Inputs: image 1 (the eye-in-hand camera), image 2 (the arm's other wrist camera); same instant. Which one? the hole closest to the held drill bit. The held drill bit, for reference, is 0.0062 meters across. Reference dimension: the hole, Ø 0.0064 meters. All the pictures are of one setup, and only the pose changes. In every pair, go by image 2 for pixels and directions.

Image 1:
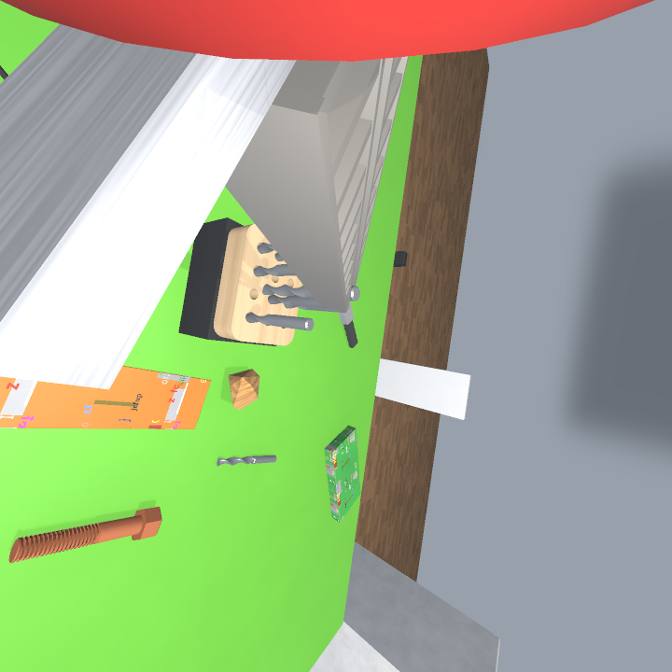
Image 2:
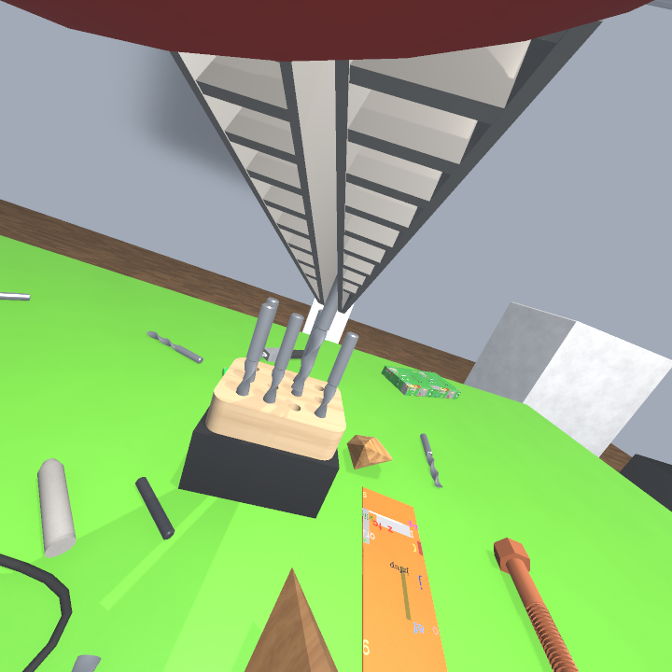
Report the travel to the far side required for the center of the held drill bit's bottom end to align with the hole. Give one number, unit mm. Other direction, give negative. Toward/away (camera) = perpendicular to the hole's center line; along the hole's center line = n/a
2
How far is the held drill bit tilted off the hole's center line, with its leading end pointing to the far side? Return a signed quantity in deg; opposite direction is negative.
3.3
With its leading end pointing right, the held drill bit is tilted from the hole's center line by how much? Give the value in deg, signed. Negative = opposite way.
-2.0
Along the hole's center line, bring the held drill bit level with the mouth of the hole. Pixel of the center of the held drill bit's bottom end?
[289, 407]
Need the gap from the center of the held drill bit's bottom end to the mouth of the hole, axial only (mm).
11

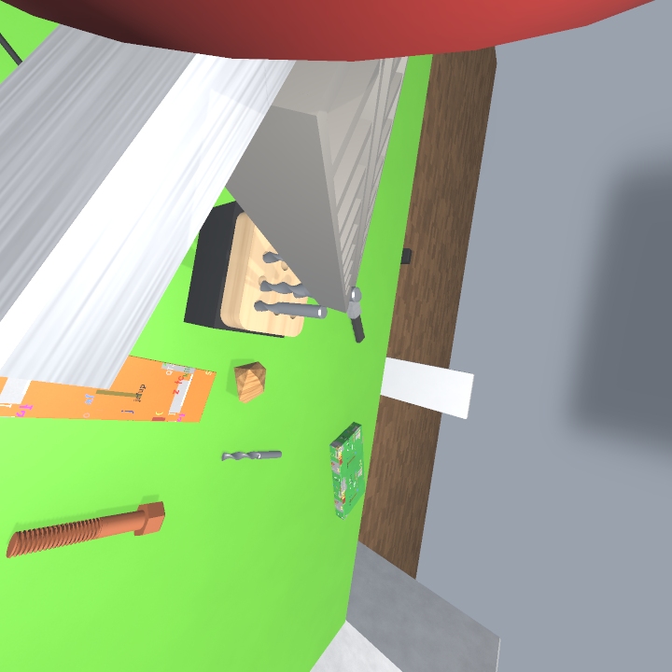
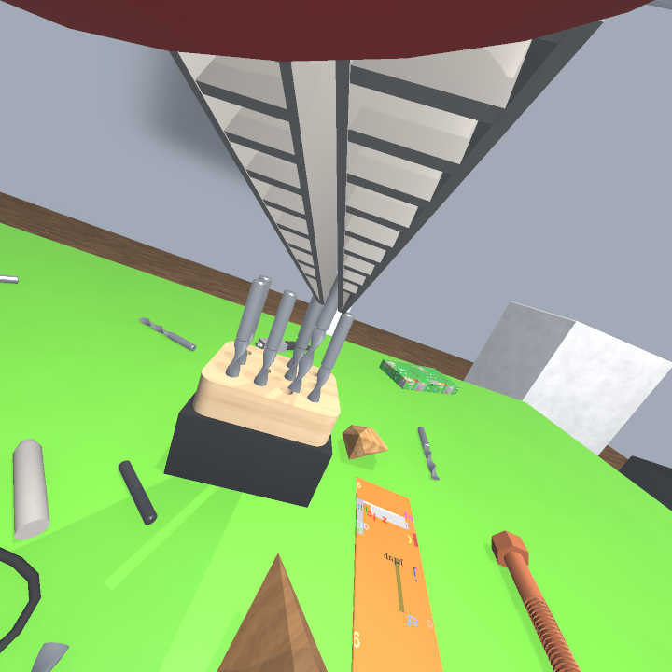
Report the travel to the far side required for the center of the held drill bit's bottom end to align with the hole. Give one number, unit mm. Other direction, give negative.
1
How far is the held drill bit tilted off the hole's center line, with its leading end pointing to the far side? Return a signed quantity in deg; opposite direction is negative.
0.7
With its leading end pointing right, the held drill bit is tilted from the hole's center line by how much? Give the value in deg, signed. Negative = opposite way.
-2.5
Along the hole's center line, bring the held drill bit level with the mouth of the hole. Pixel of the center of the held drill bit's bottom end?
[292, 393]
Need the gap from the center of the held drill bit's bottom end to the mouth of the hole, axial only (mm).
2

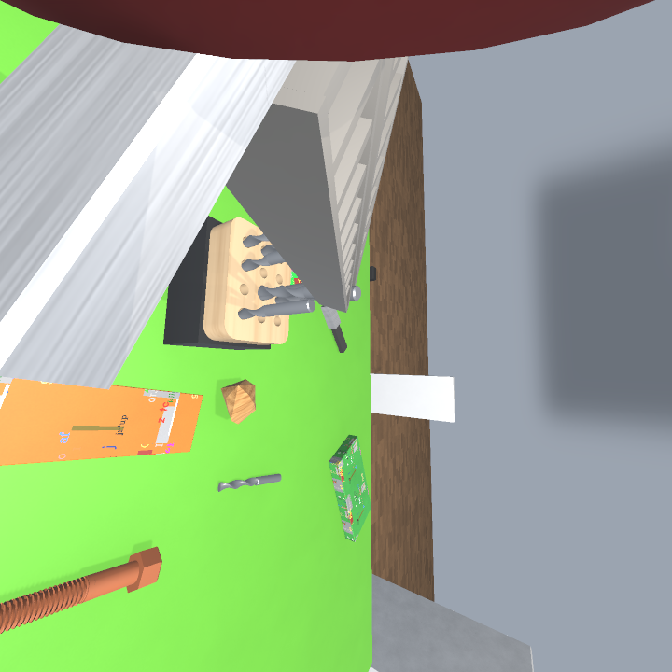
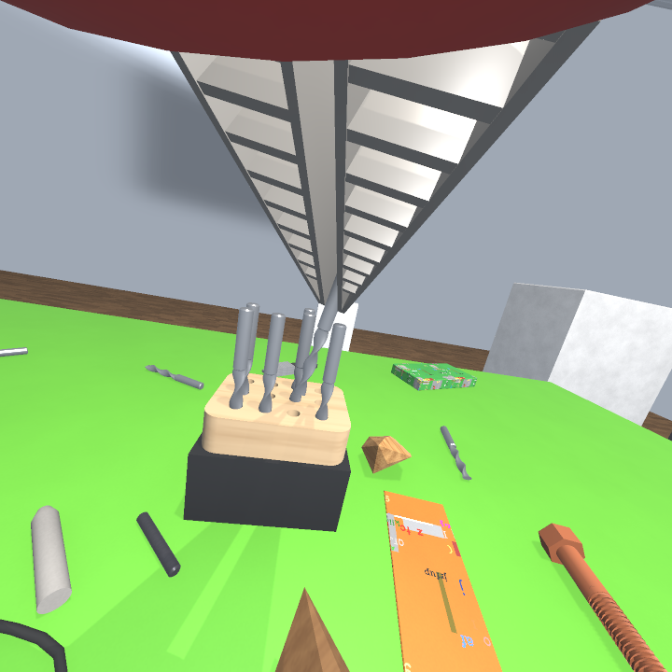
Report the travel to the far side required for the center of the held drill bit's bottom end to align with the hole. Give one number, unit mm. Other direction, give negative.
-3
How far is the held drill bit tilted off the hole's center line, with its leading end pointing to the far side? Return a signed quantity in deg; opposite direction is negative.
3.3
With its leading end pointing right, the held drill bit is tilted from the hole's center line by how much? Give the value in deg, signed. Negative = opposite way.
-9.5
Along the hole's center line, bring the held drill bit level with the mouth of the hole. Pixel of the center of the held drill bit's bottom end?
[296, 410]
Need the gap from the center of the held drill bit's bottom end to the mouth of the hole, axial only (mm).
9

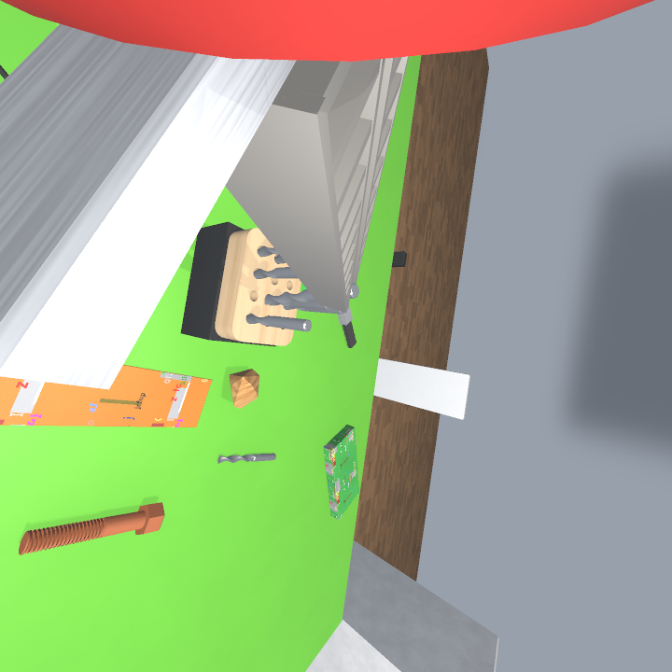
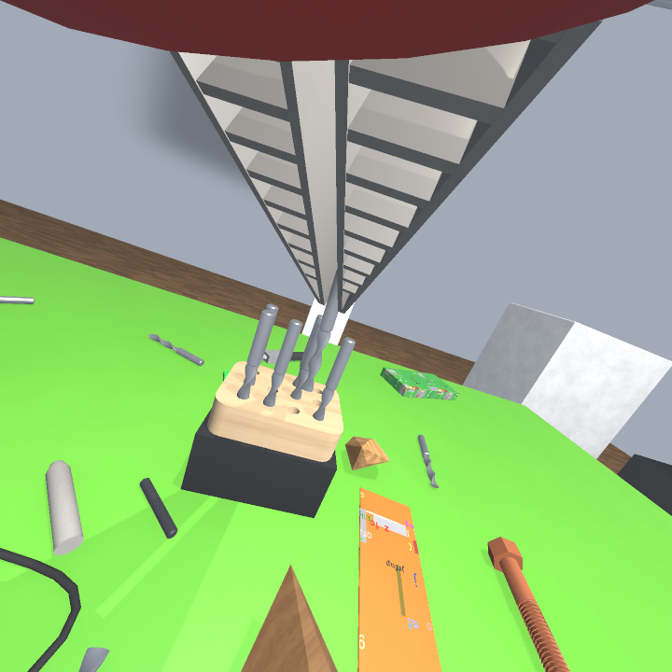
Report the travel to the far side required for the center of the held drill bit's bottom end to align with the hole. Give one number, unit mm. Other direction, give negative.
2
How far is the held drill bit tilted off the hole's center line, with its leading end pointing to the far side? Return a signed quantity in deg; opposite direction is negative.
6.9
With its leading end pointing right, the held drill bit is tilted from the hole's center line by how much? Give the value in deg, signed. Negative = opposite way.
3.2
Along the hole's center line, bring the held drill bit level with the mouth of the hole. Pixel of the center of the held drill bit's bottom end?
[297, 414]
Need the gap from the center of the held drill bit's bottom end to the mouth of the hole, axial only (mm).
15

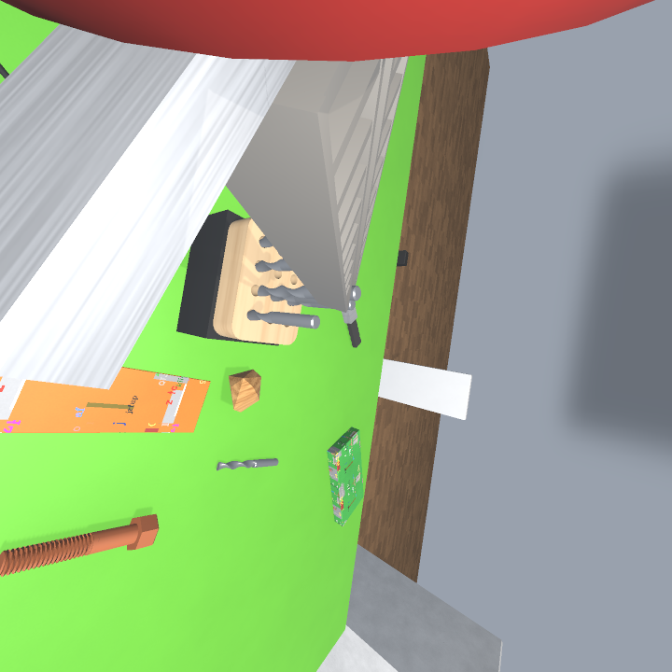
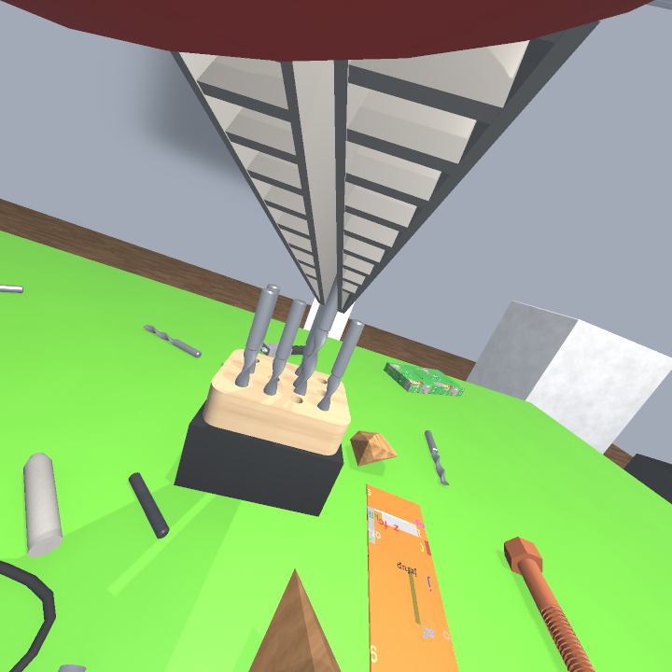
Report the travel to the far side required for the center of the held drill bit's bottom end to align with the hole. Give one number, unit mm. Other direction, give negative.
0
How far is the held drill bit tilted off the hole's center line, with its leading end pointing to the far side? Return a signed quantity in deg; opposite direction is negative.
0.0
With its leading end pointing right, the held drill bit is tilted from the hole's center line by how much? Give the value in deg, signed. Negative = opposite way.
0.0
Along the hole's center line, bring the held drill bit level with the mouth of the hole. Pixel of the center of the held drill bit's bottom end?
[296, 399]
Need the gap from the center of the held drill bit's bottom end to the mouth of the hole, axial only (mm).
4

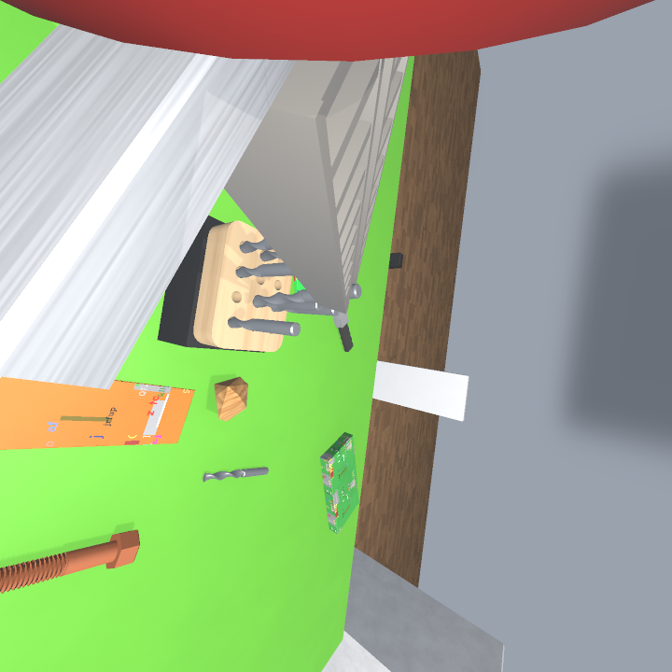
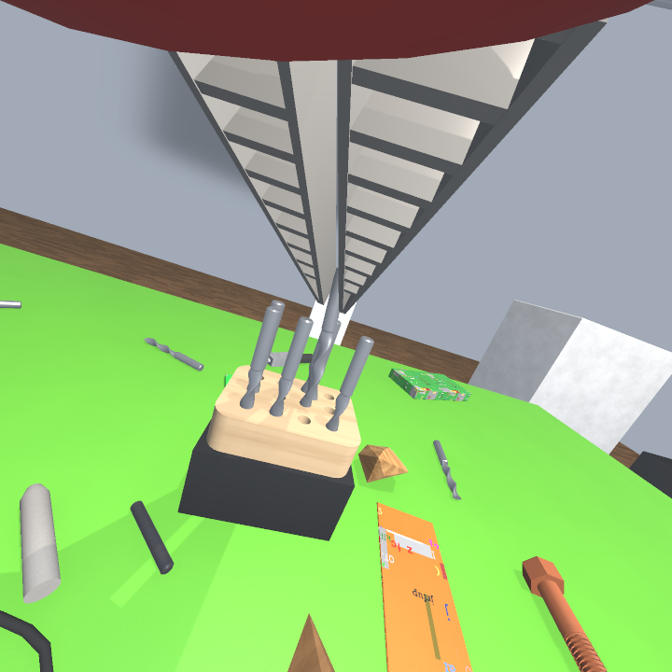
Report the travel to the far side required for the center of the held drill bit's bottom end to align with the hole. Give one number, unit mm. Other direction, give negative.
-6
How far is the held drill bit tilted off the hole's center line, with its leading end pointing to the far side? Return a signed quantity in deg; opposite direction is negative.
-1.0
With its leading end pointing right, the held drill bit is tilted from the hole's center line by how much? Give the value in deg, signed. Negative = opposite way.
5.6
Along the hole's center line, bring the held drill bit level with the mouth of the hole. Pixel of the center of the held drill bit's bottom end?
[305, 412]
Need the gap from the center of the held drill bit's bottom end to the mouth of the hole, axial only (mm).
8
